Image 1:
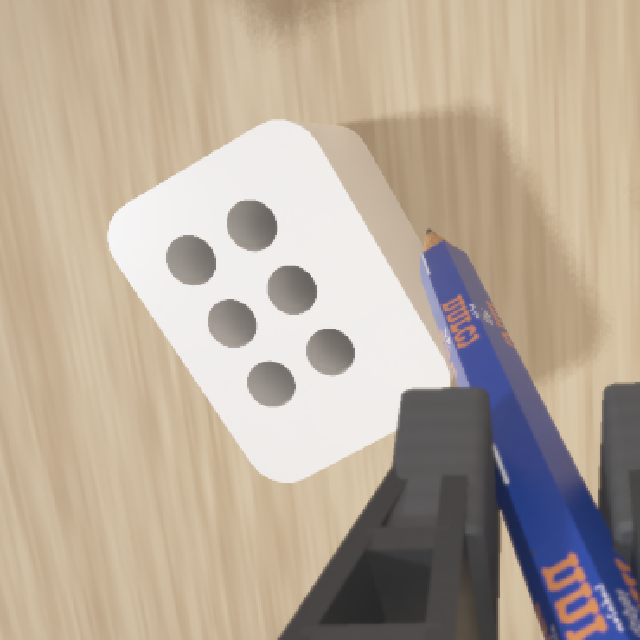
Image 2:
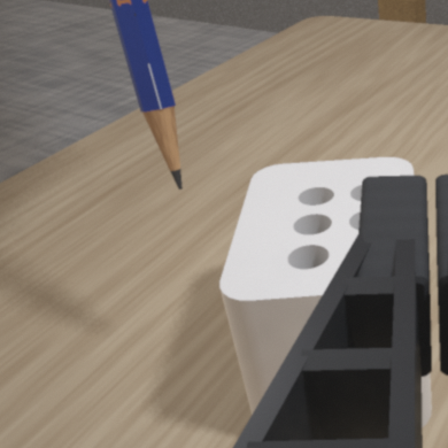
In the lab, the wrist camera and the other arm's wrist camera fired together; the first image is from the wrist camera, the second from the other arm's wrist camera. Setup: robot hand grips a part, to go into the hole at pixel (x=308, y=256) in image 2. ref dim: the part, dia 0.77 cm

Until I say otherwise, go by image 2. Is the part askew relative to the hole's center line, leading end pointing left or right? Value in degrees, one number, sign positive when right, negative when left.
2
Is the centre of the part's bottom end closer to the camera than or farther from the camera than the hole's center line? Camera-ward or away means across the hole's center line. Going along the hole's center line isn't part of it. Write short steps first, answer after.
Image 2: leading end at [180, 189], hole at [308, 256]
Image 1: leading end at [428, 231], hole at [251, 225]
Let g be the gap along the axis, d the offset away from image 2's camera, and s the offset to the right in image 2
s ≈ -23.4 mm
In image 2 it looks 19.7 mm out along the axis: 0.82 g + 0.57 d + 0.06 s = 19.7
In image 1 it looks 8.5 mm across the axis (down is positive): 0.88 d + 0.47 s = 8.5
Solving: g = 10.3 mm, d = 22.2 mm
Answer: farther
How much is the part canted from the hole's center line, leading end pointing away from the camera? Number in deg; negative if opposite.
-17
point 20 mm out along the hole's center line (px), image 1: [212, 237]
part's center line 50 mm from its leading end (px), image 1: [479, 351]
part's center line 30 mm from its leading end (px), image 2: [143, 54]
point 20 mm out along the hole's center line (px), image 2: [295, 175]
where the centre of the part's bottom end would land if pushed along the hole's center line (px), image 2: [190, 227]
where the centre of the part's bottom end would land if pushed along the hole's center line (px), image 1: [435, 225]
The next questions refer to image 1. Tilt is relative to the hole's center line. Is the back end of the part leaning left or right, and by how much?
Right, 13°
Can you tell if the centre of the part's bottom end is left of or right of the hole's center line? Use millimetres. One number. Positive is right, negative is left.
32.2
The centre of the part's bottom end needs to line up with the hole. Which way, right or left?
left
